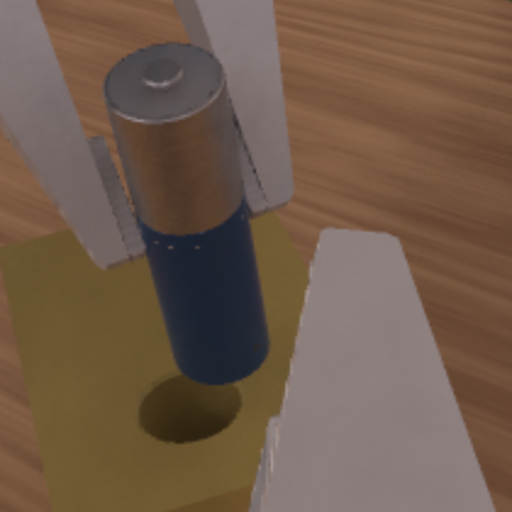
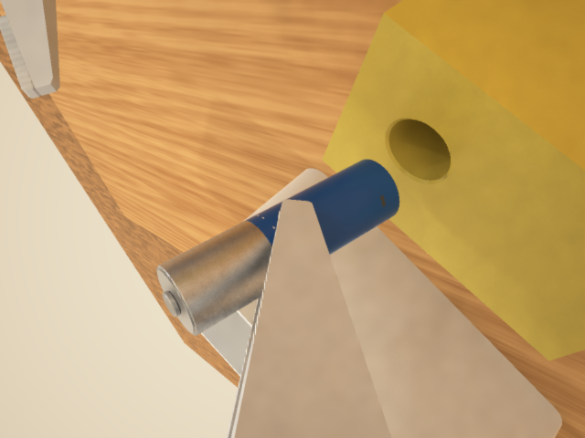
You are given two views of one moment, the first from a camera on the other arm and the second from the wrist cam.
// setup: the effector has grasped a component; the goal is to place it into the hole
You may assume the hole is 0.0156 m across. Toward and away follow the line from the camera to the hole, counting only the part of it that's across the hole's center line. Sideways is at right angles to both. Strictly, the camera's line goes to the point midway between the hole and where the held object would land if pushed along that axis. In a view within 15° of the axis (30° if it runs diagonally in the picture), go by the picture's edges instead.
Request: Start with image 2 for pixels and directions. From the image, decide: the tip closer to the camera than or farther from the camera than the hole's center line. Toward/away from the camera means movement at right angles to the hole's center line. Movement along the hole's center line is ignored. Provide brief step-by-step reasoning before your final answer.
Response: Image 2: tip at (376, 188), hole at (416, 152)
Image 1: tip at (221, 347), hole at (189, 403)
Let g be the gap along the axis, d the offset away from image 2's camera, and s the offset downward in image 2
s ≈ -0.2 mm
In image 2 it looks 11.5 mm out along the axis: 0.75 g + 0.67 d = 11.5
In image 1 it looks 6.4 mm across the axis (right is positive): 1.0 d + 0.06 s = 6.4
Solving: g = 9.6 mm, d = 6.4 mm
Answer: farther
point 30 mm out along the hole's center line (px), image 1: (152, 241)
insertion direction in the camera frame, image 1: [0.10, 0.78, 0.62]
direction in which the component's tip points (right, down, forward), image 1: [0.07, 0.64, 0.76]
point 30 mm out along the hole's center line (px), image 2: (328, 235)
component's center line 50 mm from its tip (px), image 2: (174, 301)
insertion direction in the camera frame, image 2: [0.67, -0.59, 0.44]
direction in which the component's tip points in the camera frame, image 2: [0.79, -0.43, 0.43]
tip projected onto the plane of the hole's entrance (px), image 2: (402, 164)
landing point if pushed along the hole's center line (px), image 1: (231, 396)
